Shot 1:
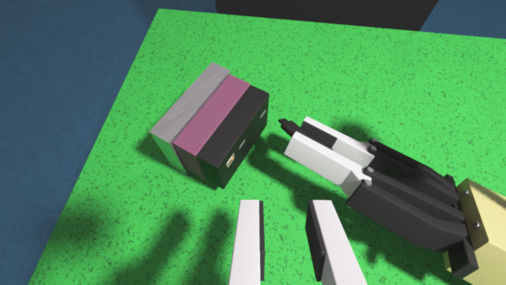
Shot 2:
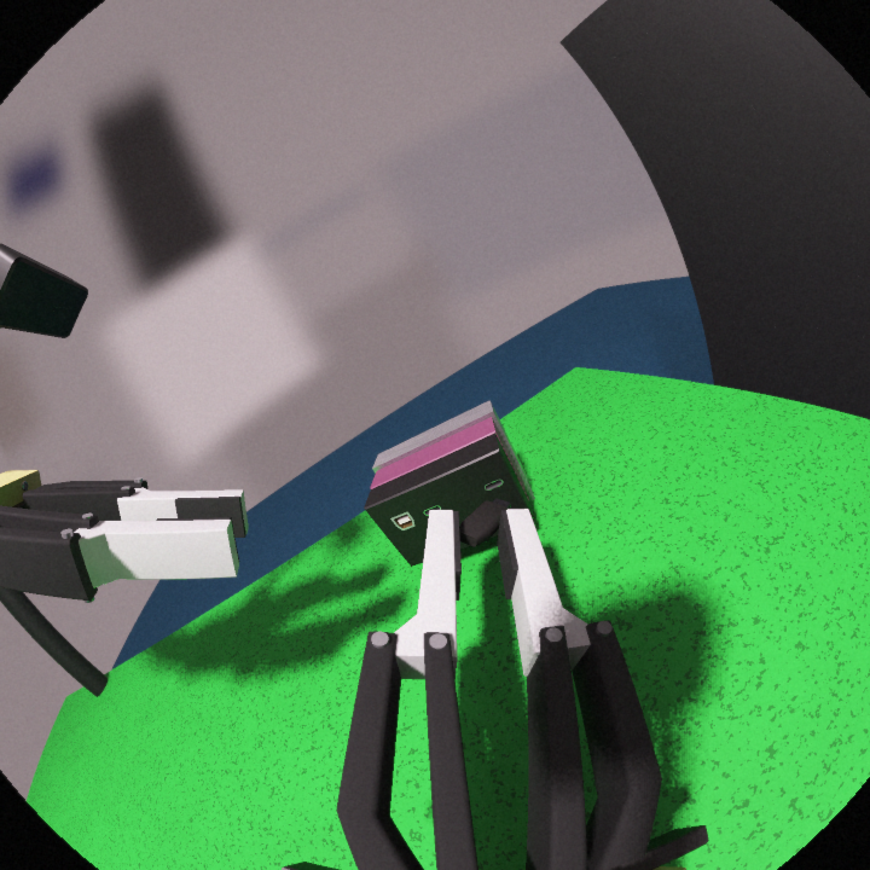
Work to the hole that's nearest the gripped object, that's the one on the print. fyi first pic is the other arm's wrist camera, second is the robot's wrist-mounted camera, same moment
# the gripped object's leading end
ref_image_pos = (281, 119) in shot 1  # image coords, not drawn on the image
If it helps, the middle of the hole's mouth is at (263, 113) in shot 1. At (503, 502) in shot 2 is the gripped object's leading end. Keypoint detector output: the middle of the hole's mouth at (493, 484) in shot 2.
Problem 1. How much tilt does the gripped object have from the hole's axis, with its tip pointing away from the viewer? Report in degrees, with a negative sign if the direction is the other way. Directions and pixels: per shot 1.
30
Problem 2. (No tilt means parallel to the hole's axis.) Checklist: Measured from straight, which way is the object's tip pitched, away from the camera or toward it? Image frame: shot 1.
The tip is pitched 30° away from the camera.
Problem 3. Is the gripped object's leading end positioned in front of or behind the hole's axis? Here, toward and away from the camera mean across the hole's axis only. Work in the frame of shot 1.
behind
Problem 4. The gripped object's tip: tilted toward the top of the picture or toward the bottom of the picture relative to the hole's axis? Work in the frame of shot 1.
up
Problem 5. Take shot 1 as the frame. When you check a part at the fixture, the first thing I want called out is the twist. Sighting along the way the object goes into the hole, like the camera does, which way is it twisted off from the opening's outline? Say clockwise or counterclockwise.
clockwise
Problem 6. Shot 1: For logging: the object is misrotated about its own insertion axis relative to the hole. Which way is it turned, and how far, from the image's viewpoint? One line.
clockwise 28 degrees
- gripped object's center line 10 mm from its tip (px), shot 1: (288, 125)
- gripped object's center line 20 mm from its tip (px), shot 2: (481, 524)
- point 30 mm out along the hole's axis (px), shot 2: (500, 524)
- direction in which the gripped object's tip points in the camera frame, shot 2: [0.57, -0.29, 0.77]
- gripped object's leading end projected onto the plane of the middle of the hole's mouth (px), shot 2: (499, 482)
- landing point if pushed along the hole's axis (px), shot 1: (264, 111)
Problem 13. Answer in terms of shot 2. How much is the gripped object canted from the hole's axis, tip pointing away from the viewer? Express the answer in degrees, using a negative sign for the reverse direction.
13
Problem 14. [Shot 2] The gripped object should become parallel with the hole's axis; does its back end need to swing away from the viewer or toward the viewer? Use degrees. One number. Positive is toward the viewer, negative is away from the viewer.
-13
